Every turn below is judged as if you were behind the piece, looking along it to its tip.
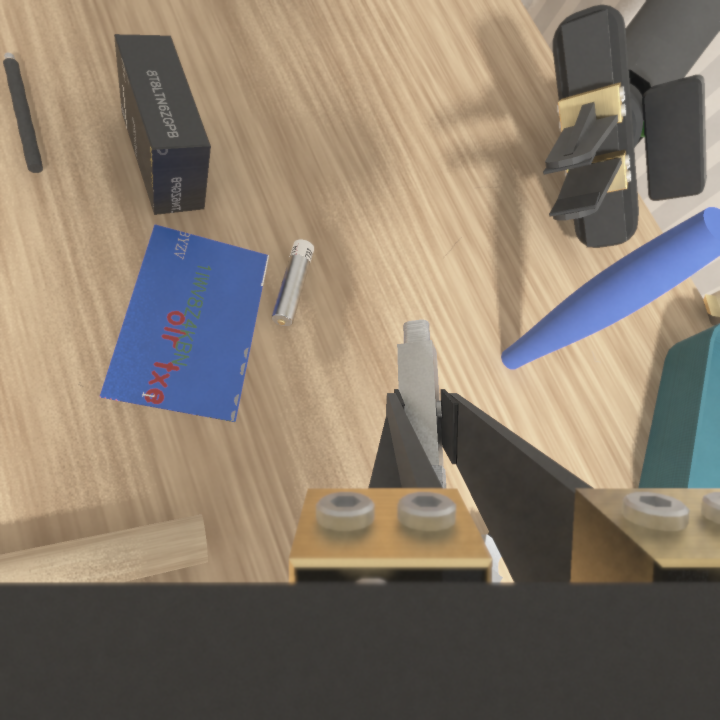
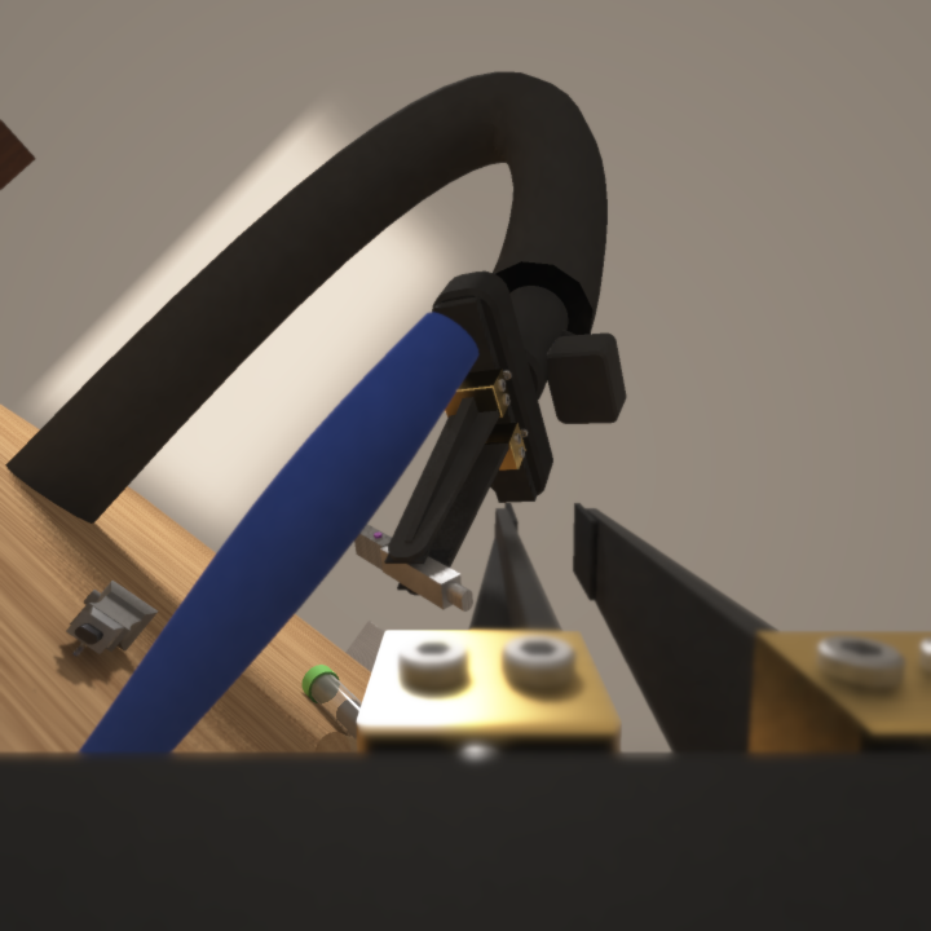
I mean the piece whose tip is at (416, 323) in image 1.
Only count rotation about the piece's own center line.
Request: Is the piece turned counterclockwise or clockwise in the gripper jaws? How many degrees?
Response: 17.0° counterclockwise
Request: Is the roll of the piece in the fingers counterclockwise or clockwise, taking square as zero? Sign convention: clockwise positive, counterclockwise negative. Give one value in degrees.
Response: -17.0
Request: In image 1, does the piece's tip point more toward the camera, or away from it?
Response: away
